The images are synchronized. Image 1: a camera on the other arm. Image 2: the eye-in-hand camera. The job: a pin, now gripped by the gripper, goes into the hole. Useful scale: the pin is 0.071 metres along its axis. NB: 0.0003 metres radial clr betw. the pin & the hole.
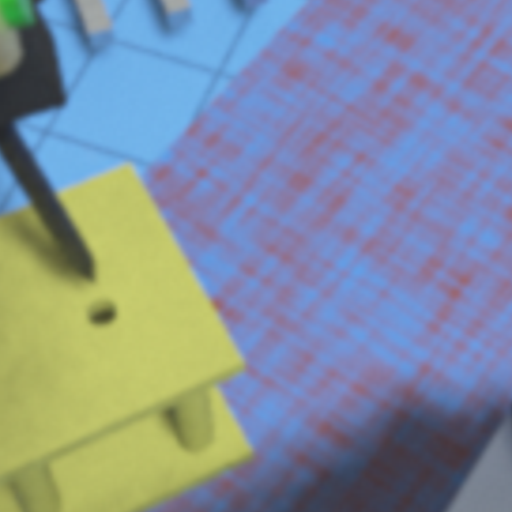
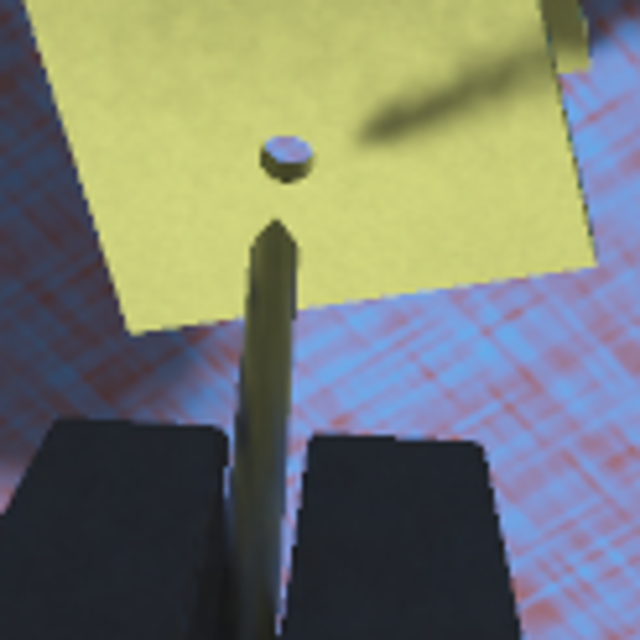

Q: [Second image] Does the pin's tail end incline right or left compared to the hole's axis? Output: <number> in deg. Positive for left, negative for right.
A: -2
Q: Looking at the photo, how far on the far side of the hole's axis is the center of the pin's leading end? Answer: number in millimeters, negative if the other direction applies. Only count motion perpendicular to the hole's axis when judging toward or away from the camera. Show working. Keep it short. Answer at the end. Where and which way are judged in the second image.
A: The second image: tip at [276, 221], hole at [286, 159]
The first image: tip at [94, 282], hole at [101, 312]
Let g be the gap along the axis, d the offset away from the second image's camera, and s the offset to the right in the second image
s ≈ -0.1 mm
In the second image it looks 3.9 mm out along the axis: 0.56 g + 0.83 d = 3.9
In the first image it looks 0.0 mm across the axis (right is positive): 0.99 d + 0.15 s = 0.0
Solving: g = 6.9 mm, d = 0.0 mm
Answer: 0.0
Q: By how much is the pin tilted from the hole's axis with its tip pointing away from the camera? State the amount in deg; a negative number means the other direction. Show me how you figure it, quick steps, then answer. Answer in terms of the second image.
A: If it were straight, the pin would be seen about 35° from end-on
It's seen about 25° from end-on
Its tail end leans 35 - 25 = 10° towards the camera, so its tip points away from the camera
Answer: 10
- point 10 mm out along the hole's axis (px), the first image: [90, 267]
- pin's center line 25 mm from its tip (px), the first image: [16, 153]
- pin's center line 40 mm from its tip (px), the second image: [251, 565]
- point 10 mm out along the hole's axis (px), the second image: [273, 249]
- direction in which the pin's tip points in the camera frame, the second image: [0.01, -0.32, 0.95]
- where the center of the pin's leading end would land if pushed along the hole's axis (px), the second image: [285, 159]
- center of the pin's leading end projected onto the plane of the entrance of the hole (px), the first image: [102, 312]
